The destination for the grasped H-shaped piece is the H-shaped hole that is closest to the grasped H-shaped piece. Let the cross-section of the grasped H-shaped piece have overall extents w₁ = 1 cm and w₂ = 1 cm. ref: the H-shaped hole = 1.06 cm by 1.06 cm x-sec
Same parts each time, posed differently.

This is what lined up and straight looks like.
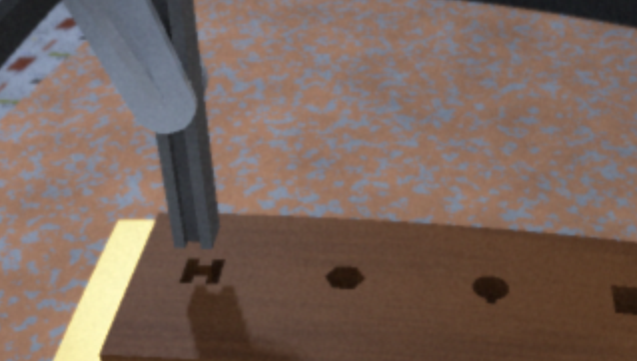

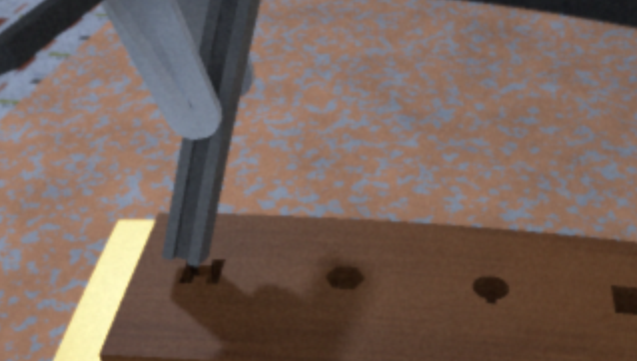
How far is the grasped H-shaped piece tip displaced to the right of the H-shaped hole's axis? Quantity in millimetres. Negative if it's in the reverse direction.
-3.9
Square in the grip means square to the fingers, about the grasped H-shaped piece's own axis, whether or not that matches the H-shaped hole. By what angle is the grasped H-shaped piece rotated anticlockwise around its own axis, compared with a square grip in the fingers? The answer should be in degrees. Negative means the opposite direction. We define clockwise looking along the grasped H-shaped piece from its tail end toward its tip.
4
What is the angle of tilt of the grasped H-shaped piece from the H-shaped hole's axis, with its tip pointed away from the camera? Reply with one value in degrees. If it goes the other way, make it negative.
-18
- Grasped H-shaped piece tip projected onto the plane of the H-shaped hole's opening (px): (187, 271)

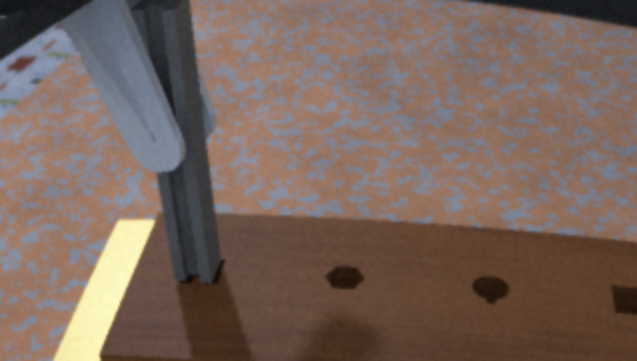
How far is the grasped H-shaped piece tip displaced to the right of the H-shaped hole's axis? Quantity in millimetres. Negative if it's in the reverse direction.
-1.1
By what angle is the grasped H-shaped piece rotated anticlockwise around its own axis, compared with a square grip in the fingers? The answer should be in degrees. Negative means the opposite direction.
15
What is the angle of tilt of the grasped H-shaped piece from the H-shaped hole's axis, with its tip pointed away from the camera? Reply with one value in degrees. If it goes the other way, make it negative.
0
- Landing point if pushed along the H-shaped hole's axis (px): (198, 273)

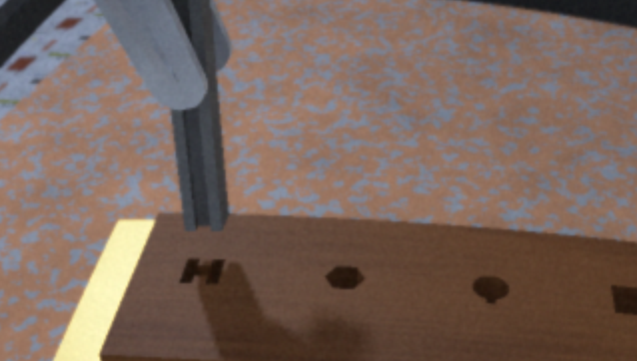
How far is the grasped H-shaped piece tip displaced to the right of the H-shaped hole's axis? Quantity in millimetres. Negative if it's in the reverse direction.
3.1
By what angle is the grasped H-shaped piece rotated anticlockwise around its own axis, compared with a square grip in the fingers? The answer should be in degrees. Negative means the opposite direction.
11
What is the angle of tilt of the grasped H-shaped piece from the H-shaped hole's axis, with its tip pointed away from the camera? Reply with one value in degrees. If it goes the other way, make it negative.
-10
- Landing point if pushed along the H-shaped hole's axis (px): (211, 252)

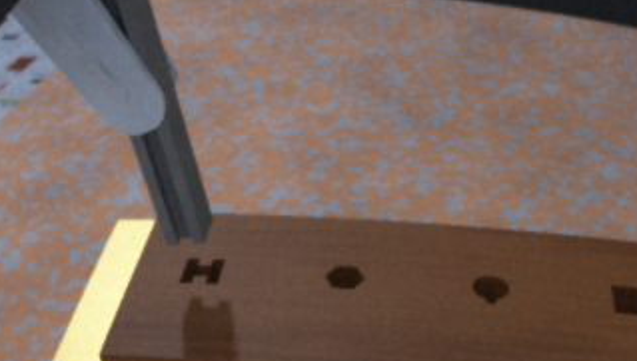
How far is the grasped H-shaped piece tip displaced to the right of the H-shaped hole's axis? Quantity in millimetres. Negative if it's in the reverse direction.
-1.6
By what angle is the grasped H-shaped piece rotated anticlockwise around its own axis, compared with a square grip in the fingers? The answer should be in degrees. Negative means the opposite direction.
-2
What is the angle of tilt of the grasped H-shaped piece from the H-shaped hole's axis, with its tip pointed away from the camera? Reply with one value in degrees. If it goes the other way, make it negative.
1
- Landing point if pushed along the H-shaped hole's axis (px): (197, 275)

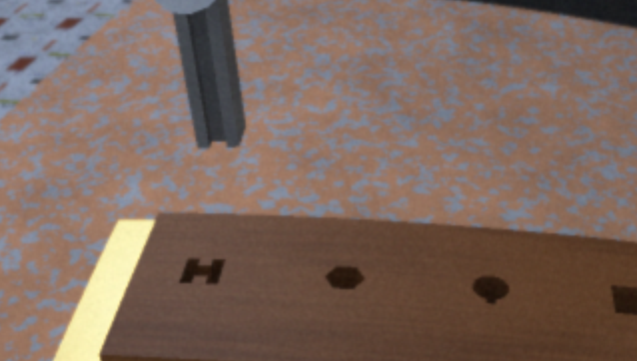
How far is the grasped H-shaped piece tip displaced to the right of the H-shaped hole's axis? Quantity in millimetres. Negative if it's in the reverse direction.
9.2
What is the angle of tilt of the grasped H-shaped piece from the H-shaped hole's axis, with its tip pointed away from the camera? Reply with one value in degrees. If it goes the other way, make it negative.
-1
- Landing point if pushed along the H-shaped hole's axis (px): (237, 270)
